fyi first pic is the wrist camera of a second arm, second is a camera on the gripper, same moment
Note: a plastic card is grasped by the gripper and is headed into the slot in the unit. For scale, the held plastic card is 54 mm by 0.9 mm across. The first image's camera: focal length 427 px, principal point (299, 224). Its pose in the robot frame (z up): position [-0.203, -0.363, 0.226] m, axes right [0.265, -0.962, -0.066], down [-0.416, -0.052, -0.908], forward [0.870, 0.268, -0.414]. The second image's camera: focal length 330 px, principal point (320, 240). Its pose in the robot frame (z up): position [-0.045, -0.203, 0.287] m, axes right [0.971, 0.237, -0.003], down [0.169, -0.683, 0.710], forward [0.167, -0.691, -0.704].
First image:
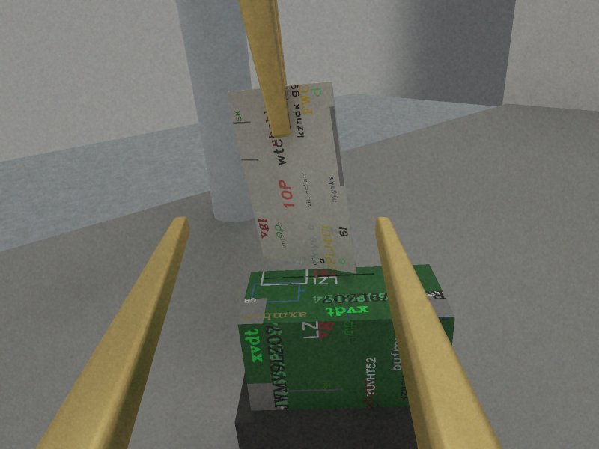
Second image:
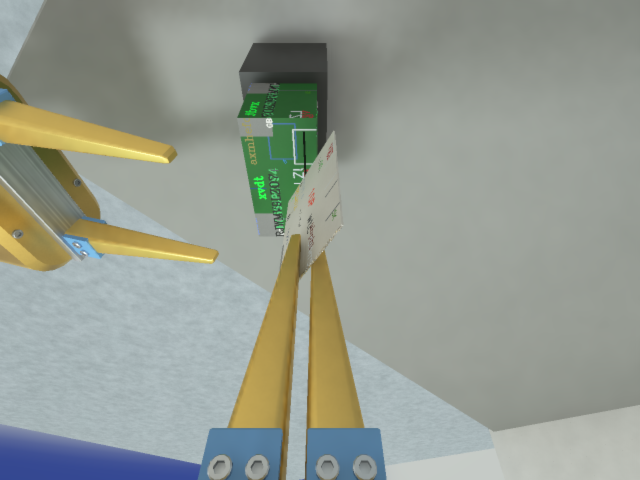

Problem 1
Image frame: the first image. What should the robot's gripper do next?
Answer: Swing the plastic card's tail end 6° to the right, pivoting on its tip. Roll it 31° anticlockwise, as seen from its tail end. Shift the plastic card 6 mm to the right and 3 mm nearer to the camera. Then slide it straight in.
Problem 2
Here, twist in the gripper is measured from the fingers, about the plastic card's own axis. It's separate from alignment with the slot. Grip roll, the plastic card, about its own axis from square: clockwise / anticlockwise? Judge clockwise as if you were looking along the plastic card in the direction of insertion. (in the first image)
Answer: clockwise
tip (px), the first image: (307, 264)
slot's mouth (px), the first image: (319, 276)
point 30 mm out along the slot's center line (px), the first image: (316, 220)
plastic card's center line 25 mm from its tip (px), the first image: (298, 219)
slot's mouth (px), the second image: (305, 172)
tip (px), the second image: (309, 169)
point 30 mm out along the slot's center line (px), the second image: (303, 203)
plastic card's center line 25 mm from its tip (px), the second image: (308, 191)
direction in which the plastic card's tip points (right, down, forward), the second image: [0.00, -0.64, 0.77]
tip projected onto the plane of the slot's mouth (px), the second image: (310, 164)
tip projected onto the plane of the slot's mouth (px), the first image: (307, 273)
